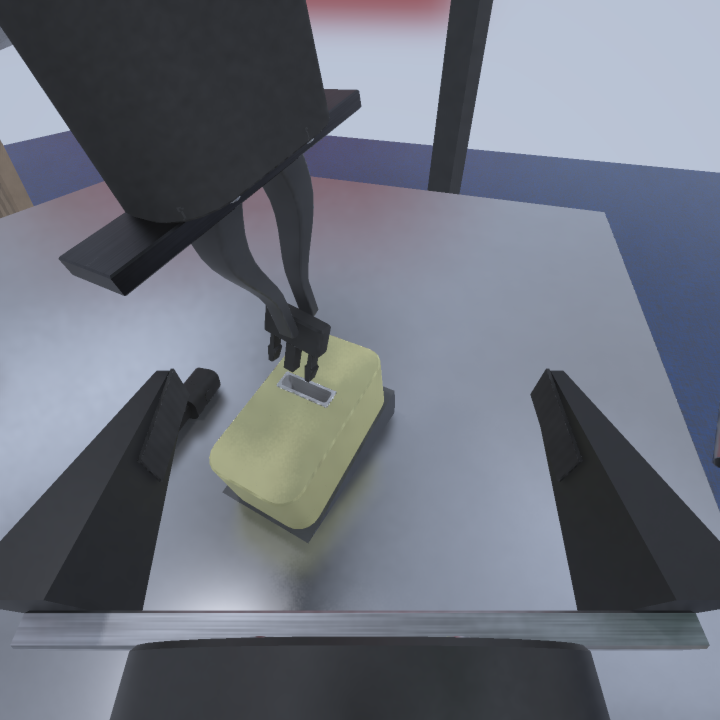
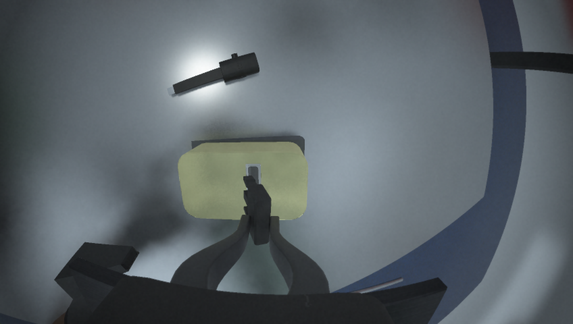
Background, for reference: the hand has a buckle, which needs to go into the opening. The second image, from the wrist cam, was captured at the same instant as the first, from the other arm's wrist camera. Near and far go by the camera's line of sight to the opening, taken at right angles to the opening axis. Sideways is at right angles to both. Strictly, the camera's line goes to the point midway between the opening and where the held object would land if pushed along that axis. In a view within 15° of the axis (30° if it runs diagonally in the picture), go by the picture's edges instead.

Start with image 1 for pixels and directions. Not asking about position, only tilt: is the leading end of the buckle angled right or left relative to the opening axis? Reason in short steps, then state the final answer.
Leading end at [291, 368]
30 mm back along its center line: [298, 314]
If it were straight, that would be at [274, 325]
The difference has a component of 25.9 px right
At about 2.41 px/mm, that's 25.9 / 2.41 = 10.7 mm
Its tail end leans asin(10.7 / 30) = 21° that way, so its leading end points left
So: left
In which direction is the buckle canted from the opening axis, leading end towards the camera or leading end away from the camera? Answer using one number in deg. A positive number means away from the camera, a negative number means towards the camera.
-7
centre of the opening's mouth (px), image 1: [305, 388]
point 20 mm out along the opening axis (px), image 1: [297, 364]
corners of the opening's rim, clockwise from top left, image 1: [287, 373], [332, 392], [325, 403], [279, 383]
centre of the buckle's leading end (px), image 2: [247, 193]
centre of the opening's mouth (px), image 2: [253, 185]
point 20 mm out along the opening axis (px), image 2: [250, 198]
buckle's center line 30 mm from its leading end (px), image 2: [262, 223]
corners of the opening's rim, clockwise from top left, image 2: [247, 166], [258, 166], [259, 204], [249, 204]
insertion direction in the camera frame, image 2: [-0.03, -0.25, 0.97]
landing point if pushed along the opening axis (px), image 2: [250, 182]
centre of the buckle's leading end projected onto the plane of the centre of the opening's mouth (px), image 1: [300, 389]
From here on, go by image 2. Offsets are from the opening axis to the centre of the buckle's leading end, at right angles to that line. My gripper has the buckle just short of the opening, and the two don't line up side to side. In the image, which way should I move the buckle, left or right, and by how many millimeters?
Right, 2.5 mm
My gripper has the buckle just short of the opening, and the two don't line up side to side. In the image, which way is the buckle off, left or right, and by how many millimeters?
Left, 2.5 mm
